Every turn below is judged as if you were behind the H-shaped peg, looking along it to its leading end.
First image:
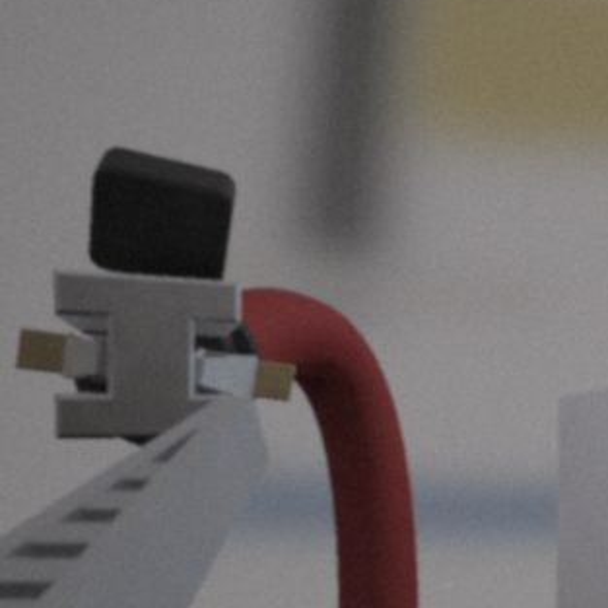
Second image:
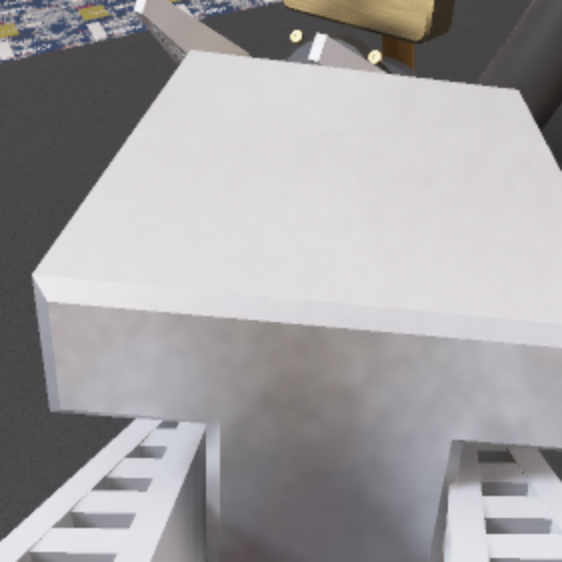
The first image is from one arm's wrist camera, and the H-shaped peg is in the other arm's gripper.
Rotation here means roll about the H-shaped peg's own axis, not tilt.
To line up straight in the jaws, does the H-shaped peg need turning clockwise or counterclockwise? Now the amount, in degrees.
7° counterclockwise
